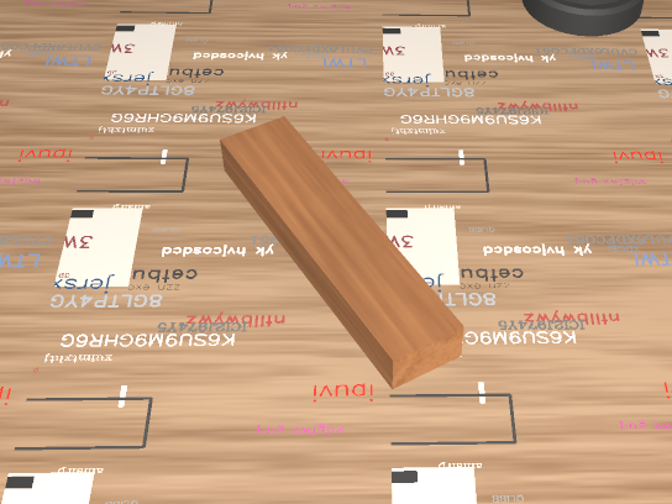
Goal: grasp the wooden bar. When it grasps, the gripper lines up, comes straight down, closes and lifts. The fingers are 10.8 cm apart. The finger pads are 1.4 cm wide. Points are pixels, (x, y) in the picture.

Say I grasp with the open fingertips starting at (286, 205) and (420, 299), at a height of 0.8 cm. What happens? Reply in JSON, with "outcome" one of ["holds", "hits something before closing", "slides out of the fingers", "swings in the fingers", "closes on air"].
{"outcome": "hits something before closing"}
